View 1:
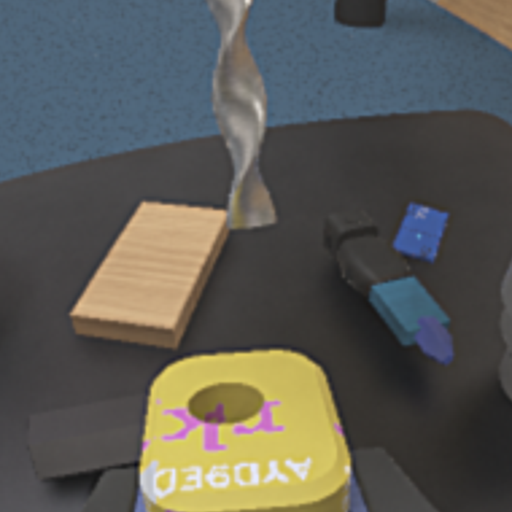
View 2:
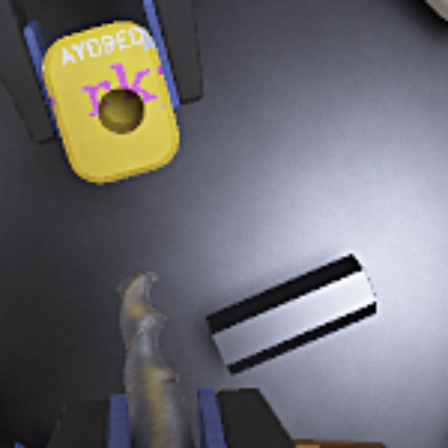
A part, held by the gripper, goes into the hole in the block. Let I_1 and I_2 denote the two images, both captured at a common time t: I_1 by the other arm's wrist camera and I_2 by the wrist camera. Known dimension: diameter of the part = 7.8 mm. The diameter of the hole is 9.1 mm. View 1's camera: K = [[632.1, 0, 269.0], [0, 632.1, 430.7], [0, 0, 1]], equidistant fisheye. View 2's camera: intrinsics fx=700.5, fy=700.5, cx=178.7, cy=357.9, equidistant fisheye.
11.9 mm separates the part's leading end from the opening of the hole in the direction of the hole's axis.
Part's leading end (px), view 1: [251, 224]
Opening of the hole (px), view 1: [225, 402]
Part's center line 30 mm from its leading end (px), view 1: [232, 26]
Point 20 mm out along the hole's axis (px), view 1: [211, 237]
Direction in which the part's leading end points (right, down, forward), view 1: [0.08, 0.84, 0.54]
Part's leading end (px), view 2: [137, 282]
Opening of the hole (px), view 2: [121, 111]
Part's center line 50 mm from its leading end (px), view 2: [159, 432]
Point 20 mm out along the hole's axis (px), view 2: [119, 122]
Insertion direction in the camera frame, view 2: [-0.06, -0.43, 0.90]
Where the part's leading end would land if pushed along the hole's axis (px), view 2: [137, 262]
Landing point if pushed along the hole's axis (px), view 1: [255, 295]

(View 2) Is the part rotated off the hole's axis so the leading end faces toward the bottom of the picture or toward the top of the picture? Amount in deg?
Up, 3°

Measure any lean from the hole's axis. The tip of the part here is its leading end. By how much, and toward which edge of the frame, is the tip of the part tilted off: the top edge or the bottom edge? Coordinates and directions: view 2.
3° toward the top edge

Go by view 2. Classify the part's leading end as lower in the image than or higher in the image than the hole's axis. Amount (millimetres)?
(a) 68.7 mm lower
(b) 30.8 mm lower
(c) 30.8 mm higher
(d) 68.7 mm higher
b

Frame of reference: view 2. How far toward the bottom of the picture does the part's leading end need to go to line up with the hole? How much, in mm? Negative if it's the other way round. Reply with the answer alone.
-30.8

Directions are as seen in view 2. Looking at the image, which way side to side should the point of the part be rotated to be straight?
Right

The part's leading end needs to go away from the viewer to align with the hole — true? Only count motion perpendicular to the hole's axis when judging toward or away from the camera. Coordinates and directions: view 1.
No

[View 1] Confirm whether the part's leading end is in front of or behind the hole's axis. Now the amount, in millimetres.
Behind, 30.5 mm

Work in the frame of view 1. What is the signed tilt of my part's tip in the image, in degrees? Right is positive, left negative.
2°

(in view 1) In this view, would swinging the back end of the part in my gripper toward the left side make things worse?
Yes
